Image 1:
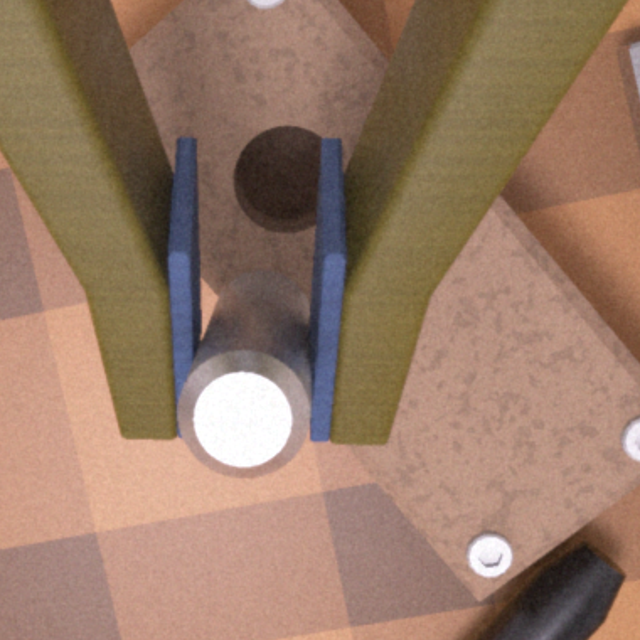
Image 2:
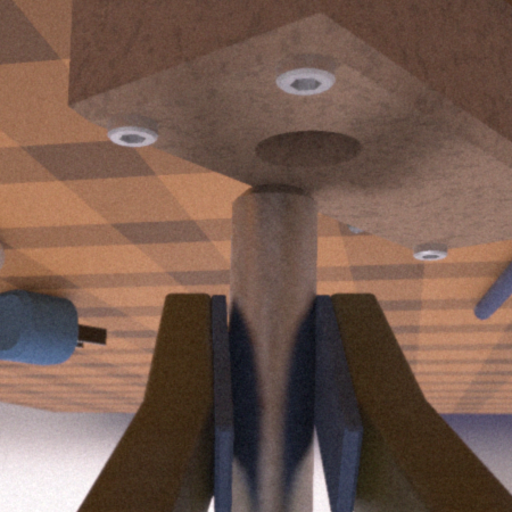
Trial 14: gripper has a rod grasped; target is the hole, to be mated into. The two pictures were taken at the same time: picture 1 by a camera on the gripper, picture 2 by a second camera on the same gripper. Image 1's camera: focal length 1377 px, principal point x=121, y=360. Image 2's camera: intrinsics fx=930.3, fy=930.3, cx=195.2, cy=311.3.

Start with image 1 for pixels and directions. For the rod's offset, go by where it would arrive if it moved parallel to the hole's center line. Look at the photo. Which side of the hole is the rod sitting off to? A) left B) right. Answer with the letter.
A
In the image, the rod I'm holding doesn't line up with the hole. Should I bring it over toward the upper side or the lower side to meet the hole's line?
upper
